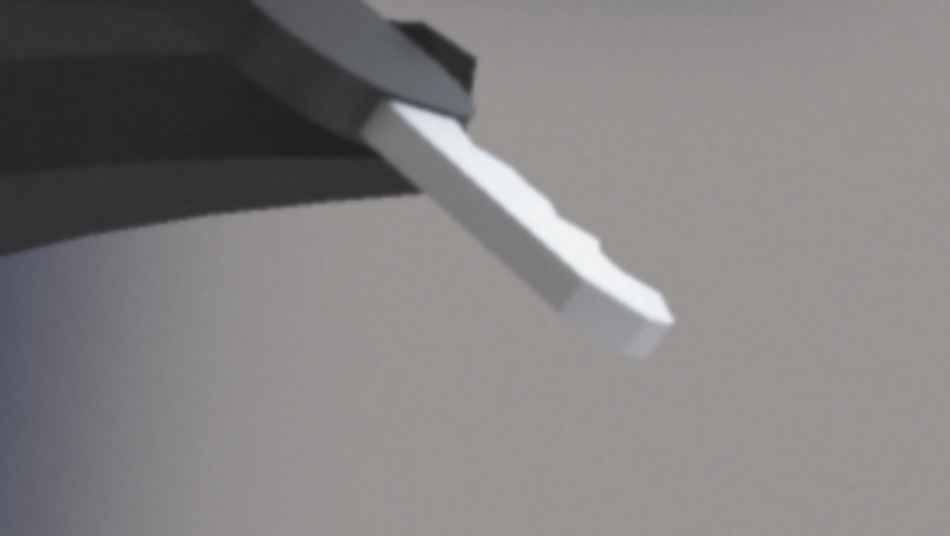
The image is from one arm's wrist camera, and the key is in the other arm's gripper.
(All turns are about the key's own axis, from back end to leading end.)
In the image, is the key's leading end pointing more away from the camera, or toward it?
Toward
